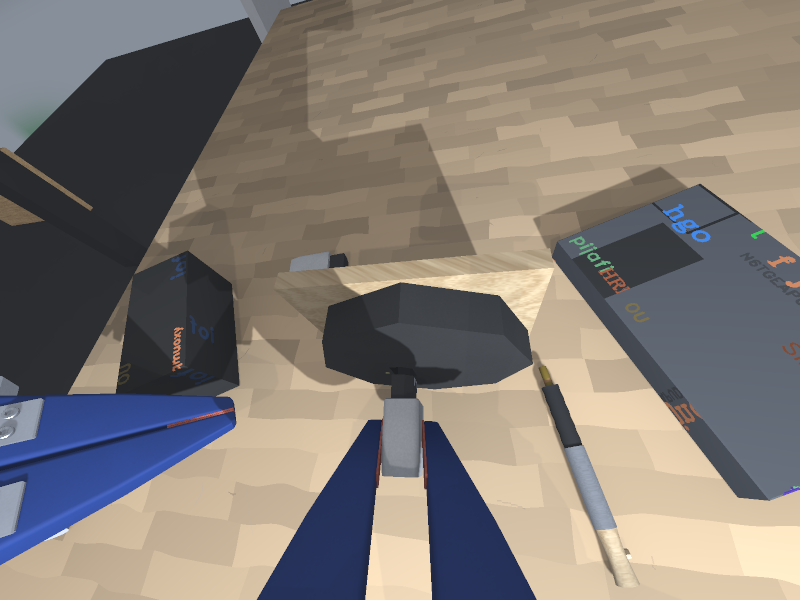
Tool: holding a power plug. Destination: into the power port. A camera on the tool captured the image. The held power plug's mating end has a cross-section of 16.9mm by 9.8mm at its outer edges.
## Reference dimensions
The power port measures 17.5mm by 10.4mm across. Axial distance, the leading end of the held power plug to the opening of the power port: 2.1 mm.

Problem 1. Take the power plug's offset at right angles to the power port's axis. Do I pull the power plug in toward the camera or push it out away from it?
Pull it in toward the camera, 2.8 mm.
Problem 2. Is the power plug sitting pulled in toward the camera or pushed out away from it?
Pushed out away from the camera, 2.8 mm.
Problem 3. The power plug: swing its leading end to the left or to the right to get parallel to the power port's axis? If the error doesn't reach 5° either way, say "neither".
neither
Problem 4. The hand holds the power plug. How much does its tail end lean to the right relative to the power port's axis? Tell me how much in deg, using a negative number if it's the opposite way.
1
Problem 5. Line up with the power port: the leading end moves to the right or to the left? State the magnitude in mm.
0.7 mm left
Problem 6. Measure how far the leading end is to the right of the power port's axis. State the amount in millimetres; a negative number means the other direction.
0.7
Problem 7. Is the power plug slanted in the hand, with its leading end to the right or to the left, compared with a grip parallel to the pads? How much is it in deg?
0°
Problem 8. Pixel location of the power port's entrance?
(404, 372)
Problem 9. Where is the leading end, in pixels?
(405, 378)
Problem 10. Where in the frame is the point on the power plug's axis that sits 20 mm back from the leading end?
(404, 422)
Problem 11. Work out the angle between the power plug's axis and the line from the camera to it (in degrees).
77
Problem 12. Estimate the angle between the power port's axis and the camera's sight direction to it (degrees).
75
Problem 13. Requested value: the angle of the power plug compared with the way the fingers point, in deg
41
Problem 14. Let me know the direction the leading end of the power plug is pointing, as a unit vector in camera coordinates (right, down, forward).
[0.03, -0.89, 0.46]
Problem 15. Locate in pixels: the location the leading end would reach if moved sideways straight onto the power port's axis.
(403, 376)
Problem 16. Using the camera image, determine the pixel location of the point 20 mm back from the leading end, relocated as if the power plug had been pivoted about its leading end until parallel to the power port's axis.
(403, 422)
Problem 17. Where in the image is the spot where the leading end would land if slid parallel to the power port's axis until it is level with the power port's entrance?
(405, 374)
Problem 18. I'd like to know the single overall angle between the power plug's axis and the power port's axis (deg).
2
